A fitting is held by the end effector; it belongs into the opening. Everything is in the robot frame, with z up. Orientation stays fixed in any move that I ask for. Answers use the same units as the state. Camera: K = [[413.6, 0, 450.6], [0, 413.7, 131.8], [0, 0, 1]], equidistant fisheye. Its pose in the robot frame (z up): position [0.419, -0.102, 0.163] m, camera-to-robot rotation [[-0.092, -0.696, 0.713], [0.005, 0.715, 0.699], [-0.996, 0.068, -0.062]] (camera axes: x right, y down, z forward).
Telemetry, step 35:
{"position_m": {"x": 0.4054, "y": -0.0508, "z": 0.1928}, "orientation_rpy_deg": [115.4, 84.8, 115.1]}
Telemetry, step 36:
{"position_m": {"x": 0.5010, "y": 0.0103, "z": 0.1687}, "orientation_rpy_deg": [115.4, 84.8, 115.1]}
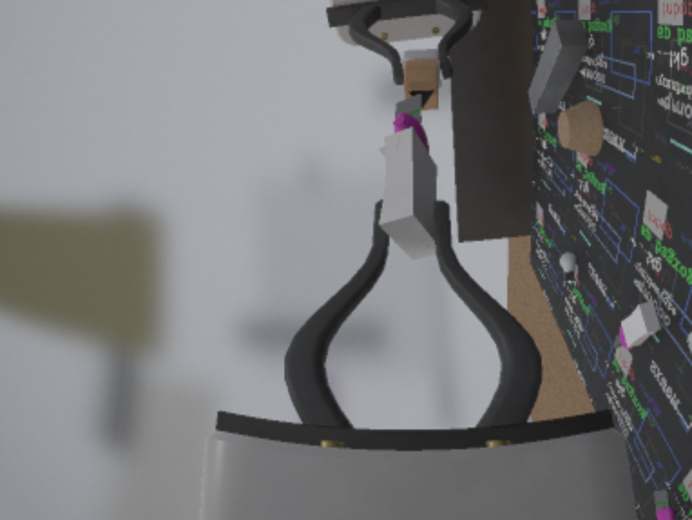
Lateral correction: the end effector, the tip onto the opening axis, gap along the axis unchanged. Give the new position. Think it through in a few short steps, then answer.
Now at {"x": 0.5010, "y": 0.0103, "z": 0.1687}
Move by {"x": -0.0002, "y": 0.0028, "z": -0.0042}
x: 0.5010 - 0.0002 = 0.5008
y: 0.0103 + 0.0028 = 0.0131
z: 0.1687 - 0.0042 = 0.1645
=> {"x": 0.5008, "y": 0.0131, "z": 0.1645}
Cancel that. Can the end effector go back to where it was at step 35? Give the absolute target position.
{"x": 0.4054, "y": -0.0508, "z": 0.1928}
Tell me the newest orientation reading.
[115.4, 84.8, 115.1]
